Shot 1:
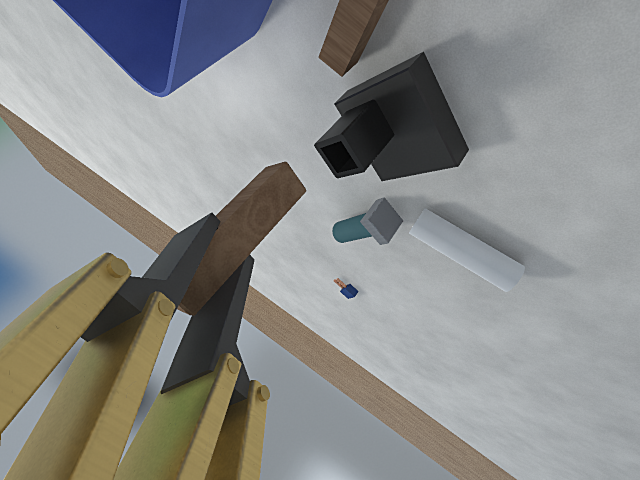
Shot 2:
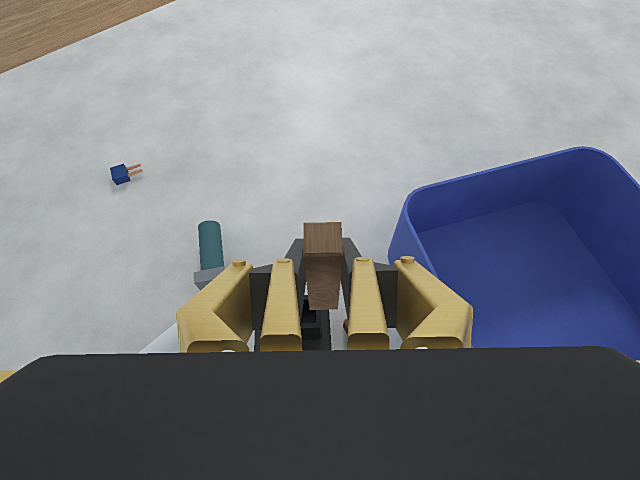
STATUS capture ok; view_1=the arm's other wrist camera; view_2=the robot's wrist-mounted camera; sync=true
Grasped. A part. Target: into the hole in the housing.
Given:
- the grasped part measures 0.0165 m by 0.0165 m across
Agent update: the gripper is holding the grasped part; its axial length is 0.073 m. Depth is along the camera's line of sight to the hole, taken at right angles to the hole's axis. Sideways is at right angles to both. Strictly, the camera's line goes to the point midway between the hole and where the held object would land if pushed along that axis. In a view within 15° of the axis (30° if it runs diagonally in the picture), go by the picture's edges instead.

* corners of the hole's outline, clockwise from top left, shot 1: (320, 148), (341, 140), (358, 167), (337, 173)

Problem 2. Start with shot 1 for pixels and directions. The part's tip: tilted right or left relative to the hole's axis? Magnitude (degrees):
0.0°

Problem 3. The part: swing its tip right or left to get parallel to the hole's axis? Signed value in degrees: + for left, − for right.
0.0
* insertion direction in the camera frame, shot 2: [0.01, 0.48, 0.88]
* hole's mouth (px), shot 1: (338, 157)
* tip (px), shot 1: (287, 177)

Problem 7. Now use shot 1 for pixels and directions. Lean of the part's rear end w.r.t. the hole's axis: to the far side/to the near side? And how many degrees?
0.0°
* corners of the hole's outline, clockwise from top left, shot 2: (291, 300), (315, 298), (316, 322), (291, 324)
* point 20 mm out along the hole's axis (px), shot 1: (317, 181)
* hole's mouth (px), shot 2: (303, 311)

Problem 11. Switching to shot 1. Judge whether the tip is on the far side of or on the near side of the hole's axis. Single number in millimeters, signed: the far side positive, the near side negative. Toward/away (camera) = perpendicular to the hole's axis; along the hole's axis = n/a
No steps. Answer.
-7.1

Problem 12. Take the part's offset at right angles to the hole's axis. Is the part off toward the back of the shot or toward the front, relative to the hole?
Toward the front
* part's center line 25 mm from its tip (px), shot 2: (323, 281)

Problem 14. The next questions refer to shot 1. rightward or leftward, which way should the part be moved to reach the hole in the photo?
rightward

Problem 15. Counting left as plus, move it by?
-11.9 mm
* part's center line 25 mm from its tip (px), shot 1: (252, 213)
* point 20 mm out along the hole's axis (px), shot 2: (302, 301)
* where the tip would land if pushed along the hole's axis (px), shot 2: (323, 314)
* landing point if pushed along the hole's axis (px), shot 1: (328, 134)
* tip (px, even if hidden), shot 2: (323, 297)
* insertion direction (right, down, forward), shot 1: [0.56, -0.70, 0.45]

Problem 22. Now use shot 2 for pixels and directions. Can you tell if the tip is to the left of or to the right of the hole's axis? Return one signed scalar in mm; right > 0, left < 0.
13.4

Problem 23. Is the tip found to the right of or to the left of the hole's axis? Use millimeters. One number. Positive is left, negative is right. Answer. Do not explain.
-13.4
